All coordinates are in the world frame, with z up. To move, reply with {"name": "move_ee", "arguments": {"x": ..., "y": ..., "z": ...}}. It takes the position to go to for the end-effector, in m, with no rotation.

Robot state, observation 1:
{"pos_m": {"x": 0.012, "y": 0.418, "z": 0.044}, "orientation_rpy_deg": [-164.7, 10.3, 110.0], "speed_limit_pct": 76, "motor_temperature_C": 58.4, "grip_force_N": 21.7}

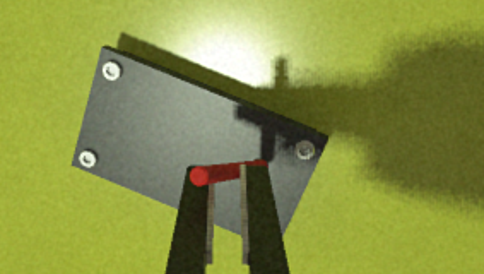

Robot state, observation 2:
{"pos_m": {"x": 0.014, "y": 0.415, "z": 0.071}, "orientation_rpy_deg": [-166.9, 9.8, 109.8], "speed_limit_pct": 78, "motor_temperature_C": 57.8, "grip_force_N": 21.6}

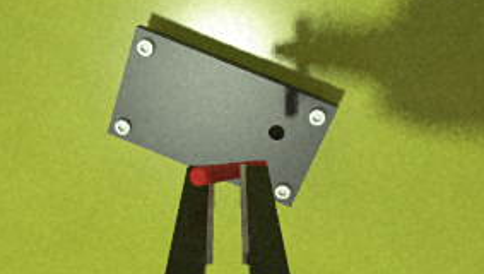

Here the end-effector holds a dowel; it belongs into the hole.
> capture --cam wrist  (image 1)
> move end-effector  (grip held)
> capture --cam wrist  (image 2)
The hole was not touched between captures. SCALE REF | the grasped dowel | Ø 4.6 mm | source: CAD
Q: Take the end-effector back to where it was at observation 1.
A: {"name": "move_ee", "arguments": {"x": 0.012, "y": 0.418, "z": 0.044}}

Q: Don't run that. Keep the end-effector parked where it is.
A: {"name": "move_ee", "arguments": {"x": 0.014, "y": 0.415, "z": 0.071}}
